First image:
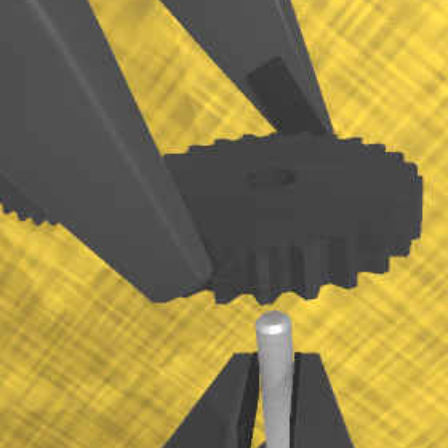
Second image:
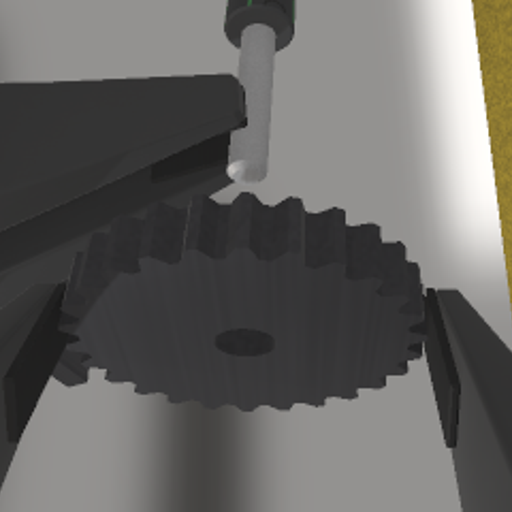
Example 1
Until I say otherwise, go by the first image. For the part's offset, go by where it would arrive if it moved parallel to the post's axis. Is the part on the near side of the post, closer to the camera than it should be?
No
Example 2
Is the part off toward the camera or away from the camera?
away from the camera
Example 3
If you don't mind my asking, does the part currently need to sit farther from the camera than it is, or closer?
closer
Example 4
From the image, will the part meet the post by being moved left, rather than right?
Yes
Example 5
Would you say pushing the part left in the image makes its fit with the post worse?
No
